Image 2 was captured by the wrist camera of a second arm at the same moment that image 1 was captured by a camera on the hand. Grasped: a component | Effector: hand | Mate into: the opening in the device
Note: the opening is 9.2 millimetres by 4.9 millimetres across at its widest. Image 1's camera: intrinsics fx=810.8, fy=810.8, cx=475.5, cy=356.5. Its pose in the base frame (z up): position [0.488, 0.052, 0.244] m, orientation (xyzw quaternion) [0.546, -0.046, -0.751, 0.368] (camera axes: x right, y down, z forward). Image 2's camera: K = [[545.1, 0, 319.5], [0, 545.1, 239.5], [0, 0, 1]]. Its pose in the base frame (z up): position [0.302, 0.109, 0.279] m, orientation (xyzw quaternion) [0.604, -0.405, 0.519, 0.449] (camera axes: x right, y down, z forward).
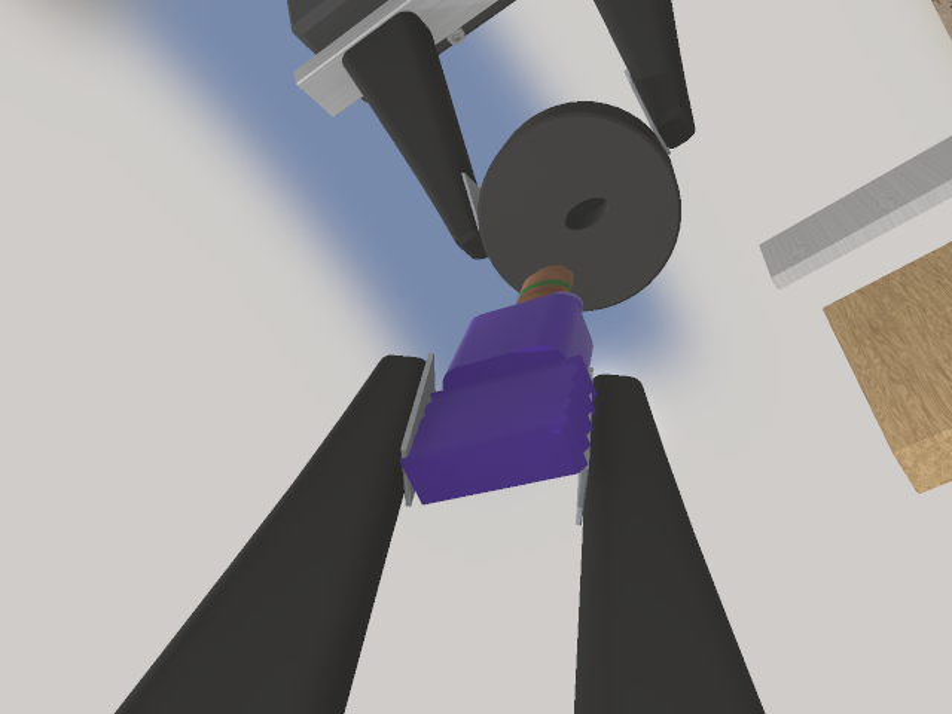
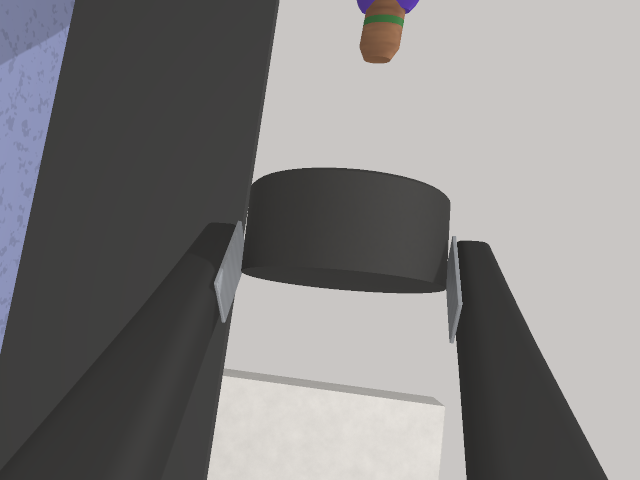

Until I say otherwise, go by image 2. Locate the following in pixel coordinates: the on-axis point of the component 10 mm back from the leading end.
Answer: x=384, y=17
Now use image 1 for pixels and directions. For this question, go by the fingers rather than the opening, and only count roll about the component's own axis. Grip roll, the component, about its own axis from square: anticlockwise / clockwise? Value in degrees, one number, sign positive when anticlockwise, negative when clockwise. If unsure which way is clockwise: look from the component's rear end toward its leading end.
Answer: 24
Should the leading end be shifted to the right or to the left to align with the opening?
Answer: Right
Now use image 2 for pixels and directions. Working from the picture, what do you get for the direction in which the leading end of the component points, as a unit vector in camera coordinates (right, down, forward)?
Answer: [-0.18, 0.96, -0.21]
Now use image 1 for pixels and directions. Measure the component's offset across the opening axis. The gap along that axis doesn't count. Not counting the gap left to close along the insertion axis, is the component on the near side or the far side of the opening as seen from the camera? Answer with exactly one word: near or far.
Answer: far
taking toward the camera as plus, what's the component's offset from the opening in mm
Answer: -3.2 mm
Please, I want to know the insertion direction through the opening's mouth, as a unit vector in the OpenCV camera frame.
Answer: [0.16, -0.41, 0.90]
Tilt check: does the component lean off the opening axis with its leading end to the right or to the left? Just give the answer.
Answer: Right
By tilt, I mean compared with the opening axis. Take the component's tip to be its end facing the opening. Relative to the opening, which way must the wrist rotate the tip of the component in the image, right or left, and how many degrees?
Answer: Left, 2 degrees
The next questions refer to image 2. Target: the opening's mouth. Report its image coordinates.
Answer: x=340, y=196
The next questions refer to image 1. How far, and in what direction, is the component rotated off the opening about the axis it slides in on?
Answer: 11 degrees clockwise
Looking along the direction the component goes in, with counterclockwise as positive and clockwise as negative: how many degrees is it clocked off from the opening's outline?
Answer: -11°
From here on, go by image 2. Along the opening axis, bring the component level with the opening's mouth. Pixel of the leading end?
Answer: x=366, y=198
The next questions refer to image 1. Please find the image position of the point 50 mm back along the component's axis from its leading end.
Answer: x=491, y=458
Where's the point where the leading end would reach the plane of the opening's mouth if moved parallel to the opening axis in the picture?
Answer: x=562, y=226
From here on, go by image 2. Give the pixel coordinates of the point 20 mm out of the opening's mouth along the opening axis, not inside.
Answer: x=348, y=102
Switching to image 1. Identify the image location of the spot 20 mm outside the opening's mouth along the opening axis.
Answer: x=581, y=243
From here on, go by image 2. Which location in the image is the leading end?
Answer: x=376, y=59
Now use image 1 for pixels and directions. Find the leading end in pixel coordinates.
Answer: x=550, y=274
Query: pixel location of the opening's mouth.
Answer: x=586, y=214
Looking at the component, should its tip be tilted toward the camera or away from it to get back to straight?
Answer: away
